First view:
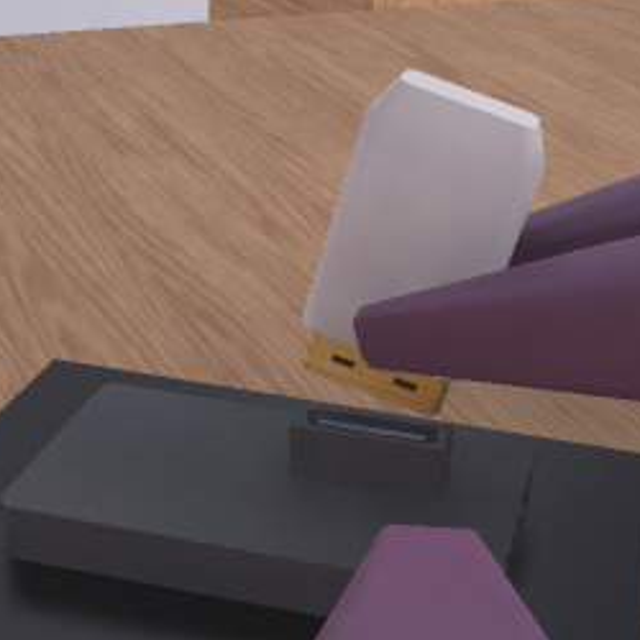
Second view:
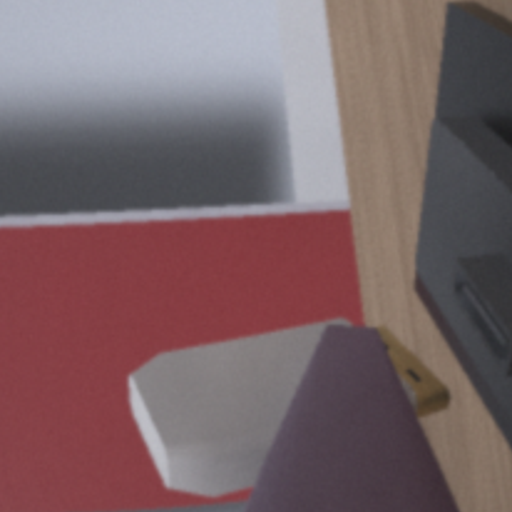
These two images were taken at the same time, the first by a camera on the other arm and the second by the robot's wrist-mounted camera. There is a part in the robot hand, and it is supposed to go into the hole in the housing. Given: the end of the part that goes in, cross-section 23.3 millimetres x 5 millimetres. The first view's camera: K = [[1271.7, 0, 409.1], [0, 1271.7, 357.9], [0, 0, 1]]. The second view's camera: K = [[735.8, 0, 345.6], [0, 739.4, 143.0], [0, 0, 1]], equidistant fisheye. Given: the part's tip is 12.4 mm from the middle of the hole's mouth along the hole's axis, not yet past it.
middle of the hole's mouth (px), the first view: [371, 425]
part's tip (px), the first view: [370, 386]
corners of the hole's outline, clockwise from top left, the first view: [308, 406], [444, 428], [437, 445], [299, 422]
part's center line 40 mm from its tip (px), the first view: [450, 155]
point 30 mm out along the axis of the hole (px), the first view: [379, 263]
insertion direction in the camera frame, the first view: [-0.05, 0.88, 0.47]
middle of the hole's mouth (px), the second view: [479, 314]
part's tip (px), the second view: [413, 365]
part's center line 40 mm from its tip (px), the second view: [201, 418]
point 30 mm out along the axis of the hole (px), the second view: [318, 333]
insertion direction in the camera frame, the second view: [0.96, -0.04, 0.26]
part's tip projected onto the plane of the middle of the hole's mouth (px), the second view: [475, 356]
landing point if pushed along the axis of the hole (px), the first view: [367, 453]

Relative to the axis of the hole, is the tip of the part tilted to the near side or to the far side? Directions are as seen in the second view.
far side

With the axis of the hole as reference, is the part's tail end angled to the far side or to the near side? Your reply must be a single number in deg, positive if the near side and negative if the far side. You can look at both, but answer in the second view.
13.2

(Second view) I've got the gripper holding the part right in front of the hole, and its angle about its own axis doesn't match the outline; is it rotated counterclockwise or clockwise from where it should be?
It's rotated 1.9° counterclockwise from where it should be.

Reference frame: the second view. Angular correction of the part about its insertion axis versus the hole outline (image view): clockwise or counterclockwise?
clockwise

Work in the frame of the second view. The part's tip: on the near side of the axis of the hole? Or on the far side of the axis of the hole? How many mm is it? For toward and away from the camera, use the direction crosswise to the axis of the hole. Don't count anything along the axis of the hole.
far side, 4.4 mm

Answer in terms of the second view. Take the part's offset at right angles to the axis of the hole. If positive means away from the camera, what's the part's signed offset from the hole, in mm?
+4.4 mm

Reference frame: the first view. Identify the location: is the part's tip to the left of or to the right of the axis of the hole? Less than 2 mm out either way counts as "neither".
neither
